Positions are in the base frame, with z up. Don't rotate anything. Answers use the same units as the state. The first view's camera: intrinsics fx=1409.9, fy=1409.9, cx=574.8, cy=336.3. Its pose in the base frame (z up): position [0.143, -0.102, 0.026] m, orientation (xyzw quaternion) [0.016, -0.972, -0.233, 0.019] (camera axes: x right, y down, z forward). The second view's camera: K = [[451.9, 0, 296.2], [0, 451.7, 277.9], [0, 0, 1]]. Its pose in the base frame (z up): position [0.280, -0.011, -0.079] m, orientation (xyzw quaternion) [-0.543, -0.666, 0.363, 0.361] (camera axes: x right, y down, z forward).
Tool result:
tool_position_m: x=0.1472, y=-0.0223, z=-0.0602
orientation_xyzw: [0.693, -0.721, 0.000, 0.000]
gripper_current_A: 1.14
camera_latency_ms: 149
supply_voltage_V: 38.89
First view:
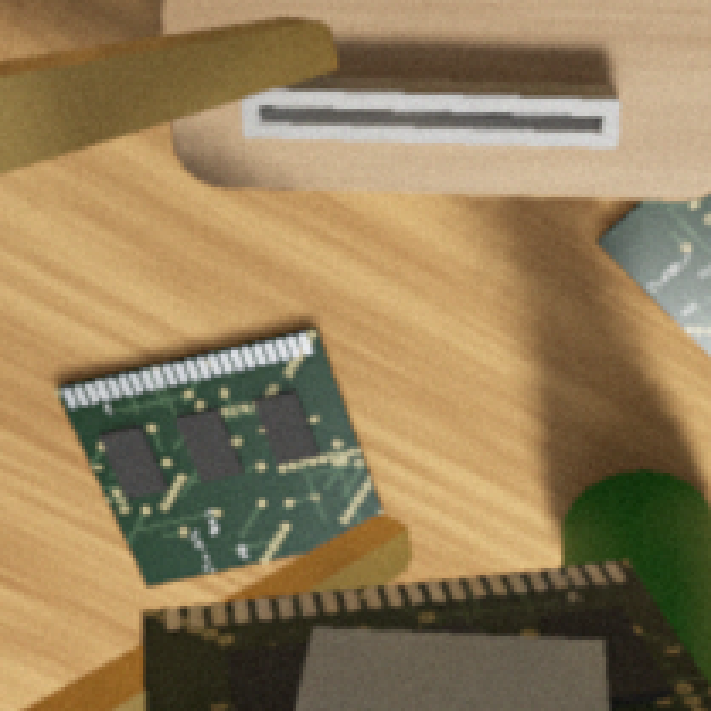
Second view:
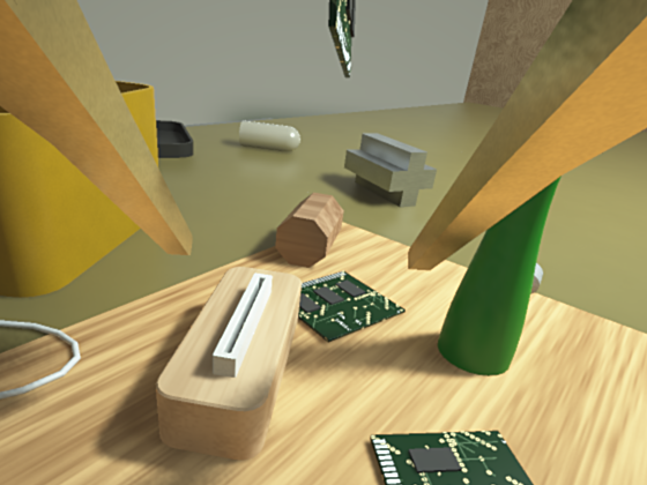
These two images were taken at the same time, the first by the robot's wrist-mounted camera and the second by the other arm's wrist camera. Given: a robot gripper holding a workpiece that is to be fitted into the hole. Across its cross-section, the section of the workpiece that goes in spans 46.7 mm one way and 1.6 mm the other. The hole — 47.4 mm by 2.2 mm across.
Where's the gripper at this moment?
x=0.1472, y=-0.0223, z=-0.0602
